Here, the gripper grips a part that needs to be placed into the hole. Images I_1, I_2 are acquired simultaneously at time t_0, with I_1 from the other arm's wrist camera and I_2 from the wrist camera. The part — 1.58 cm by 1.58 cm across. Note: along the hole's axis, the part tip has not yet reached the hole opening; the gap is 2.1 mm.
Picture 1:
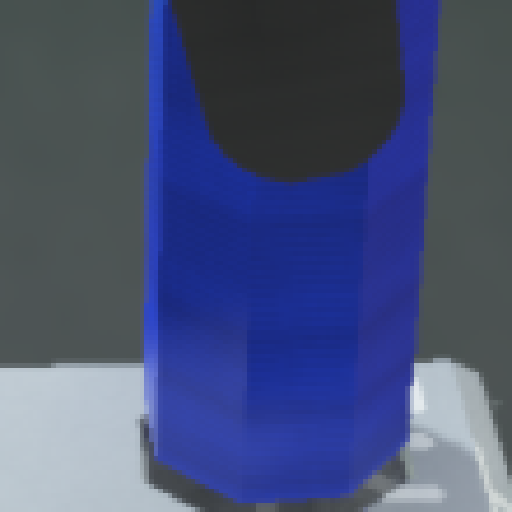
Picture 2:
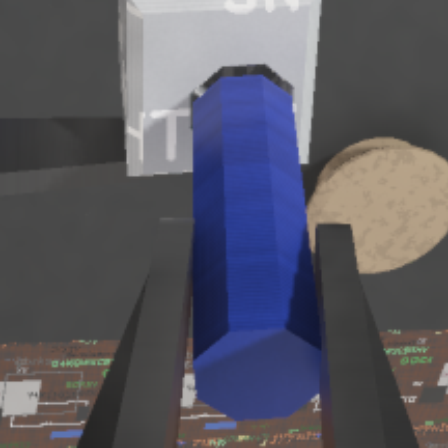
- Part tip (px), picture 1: [275, 417]
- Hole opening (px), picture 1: [274, 446]
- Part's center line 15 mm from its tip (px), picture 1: [283, 214]
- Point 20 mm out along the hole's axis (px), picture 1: [282, 158]
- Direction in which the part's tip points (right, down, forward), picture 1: [-0.03, 0.92, 0.40]
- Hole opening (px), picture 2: [241, 107]
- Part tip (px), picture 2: [243, 115]
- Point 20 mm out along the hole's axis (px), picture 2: [261, 195]
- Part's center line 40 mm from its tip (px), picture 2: [255, 319]
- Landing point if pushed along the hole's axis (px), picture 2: [241, 107]
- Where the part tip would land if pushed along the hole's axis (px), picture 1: [274, 446]
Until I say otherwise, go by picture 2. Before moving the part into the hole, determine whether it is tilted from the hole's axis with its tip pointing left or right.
Right
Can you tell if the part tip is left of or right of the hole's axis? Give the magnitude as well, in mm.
0.0 mm
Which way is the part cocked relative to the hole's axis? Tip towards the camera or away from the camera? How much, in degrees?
Away, 1°
